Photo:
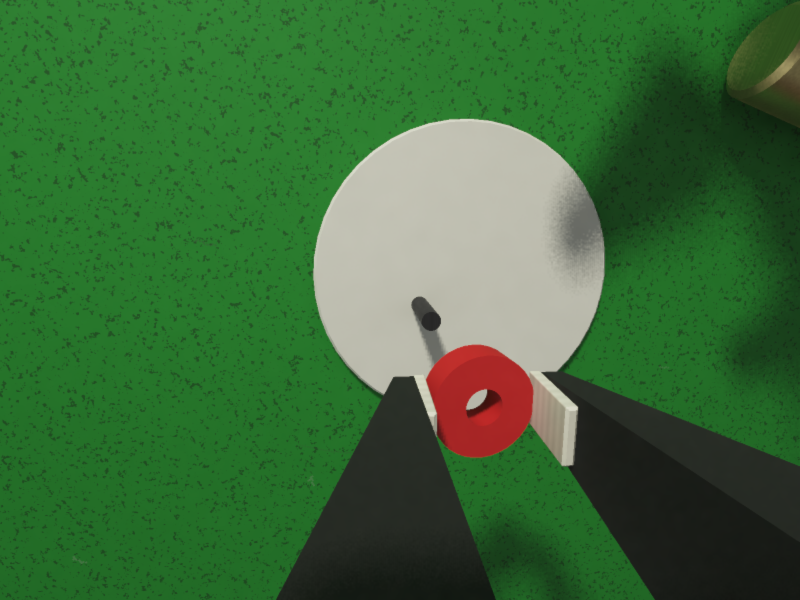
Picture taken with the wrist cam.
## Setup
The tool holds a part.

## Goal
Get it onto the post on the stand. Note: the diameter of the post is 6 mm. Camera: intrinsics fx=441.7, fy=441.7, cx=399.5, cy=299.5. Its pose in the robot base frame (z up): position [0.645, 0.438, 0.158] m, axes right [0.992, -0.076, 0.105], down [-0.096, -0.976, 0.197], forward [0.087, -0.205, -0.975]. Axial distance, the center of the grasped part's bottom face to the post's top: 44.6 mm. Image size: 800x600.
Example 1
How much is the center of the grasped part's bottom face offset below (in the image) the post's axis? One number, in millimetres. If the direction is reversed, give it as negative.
4.1

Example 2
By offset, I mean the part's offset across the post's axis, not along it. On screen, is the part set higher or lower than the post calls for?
lower
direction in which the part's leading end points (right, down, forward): [-0.23, -0.20, 0.95]
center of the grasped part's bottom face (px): [470, 392]
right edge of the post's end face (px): [441, 321]

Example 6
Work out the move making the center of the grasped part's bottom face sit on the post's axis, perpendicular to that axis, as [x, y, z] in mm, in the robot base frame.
[-0.1, 4.1, 0.0]

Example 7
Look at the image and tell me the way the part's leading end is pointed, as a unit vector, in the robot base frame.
[-0.12, 0.02, -0.99]
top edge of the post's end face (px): [431, 311]

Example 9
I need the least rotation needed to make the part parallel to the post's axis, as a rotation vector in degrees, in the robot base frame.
[-1, -7, 0]

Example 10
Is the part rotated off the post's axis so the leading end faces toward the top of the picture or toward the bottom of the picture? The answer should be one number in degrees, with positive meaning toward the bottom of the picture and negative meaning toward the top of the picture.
-0.6
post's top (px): [431, 321]

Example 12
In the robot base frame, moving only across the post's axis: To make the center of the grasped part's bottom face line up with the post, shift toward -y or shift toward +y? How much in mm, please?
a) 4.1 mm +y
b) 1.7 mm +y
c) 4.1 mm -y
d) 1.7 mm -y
a
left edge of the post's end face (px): [421, 321]
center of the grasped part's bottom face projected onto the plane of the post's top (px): [432, 334]

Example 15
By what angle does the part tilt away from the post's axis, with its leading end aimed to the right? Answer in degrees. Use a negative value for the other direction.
-7.0

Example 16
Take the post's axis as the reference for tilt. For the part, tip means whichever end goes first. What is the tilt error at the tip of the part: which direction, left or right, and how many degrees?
Left, 7.0°
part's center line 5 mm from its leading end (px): [479, 402]
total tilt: 7.0°
